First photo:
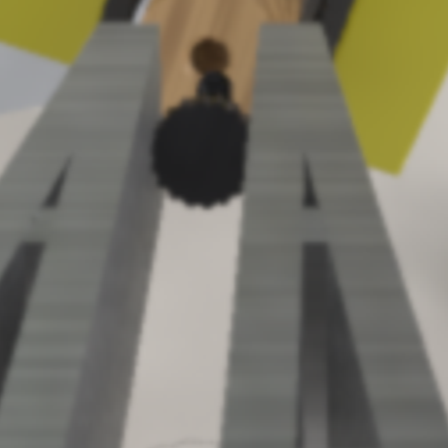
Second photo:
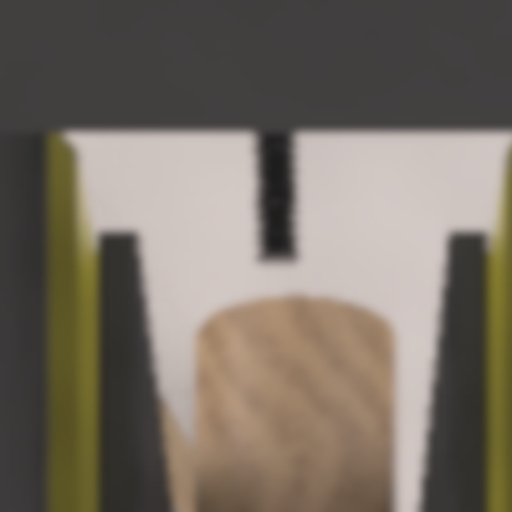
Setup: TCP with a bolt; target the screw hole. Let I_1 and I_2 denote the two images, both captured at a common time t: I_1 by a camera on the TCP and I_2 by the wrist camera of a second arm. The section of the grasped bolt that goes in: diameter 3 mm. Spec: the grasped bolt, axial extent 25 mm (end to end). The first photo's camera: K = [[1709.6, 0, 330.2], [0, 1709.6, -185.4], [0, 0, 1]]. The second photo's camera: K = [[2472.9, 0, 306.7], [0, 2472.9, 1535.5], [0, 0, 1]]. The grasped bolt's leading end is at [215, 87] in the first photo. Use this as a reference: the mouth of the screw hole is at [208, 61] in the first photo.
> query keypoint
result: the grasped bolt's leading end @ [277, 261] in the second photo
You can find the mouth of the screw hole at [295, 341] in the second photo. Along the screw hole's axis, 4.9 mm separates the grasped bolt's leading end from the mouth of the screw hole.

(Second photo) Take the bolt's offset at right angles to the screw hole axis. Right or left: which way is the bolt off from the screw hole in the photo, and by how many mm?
Left, 1 mm
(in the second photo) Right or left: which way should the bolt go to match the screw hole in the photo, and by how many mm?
Right, 1 mm
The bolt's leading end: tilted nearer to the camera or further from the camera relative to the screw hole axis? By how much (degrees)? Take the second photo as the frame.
Further, 17°
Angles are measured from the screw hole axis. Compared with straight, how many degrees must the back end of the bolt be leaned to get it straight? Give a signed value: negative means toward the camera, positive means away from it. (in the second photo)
+17°
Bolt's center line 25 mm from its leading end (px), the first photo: [204, 154]
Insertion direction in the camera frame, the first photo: [0.07, -0.28, 0.96]
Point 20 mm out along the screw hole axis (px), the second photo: [295, 23]
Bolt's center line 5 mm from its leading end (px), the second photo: [275, 173]
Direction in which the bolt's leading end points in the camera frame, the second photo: [0.02, 0.94, 0.33]
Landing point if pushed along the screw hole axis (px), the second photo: [277, 339]
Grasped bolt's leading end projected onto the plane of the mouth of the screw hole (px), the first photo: [223, 62]
